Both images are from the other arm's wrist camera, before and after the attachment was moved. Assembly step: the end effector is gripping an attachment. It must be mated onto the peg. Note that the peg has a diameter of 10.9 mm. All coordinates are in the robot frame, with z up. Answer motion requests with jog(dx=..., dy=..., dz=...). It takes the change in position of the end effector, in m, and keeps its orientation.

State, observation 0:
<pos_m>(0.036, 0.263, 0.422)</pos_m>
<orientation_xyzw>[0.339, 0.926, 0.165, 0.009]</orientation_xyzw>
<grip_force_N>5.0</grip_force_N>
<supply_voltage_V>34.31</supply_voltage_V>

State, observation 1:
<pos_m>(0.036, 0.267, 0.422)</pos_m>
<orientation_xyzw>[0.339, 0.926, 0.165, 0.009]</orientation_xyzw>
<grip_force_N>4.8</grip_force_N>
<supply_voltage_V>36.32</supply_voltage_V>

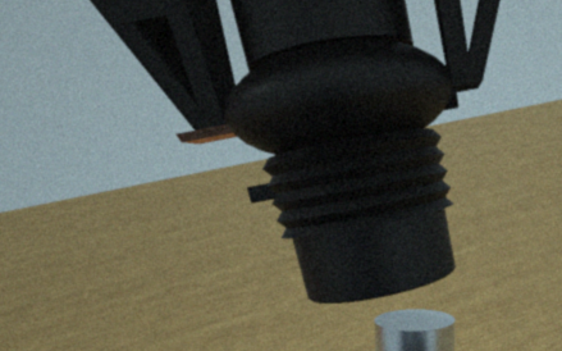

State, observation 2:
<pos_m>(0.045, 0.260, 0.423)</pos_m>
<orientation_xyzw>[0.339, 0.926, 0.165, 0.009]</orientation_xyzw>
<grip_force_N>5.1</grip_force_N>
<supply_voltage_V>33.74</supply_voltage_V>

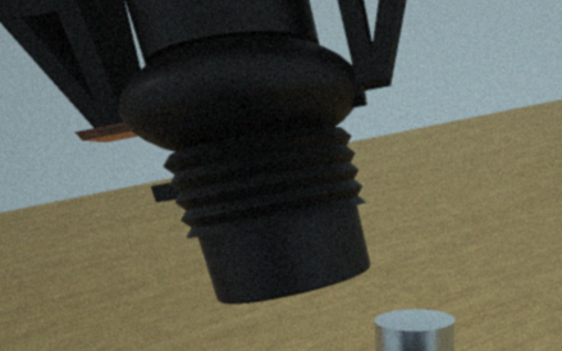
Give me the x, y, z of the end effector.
(0.045, 0.260, 0.423)
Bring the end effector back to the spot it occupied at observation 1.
jog(dx=-0.009, dy=0.007, dz=-0.001)
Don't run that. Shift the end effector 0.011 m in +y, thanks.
jog(dx=0.000, dy=0.011, dz=0.000)
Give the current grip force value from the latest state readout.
5.1 N
